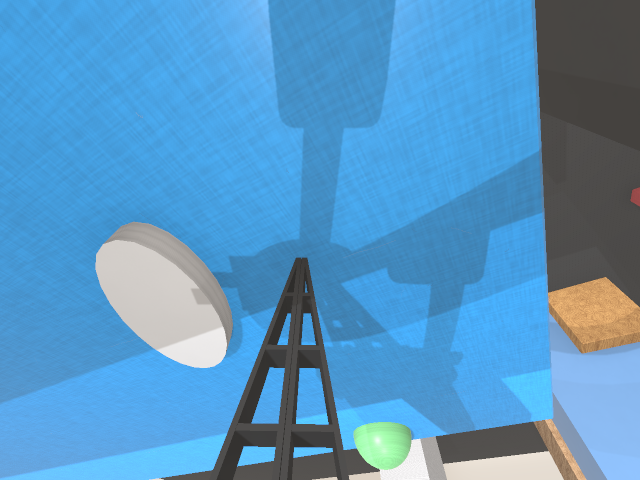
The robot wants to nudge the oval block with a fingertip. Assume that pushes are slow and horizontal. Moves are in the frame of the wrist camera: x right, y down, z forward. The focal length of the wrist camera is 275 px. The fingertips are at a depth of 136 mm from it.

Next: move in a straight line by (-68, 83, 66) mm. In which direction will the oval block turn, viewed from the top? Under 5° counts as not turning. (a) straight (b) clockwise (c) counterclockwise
a
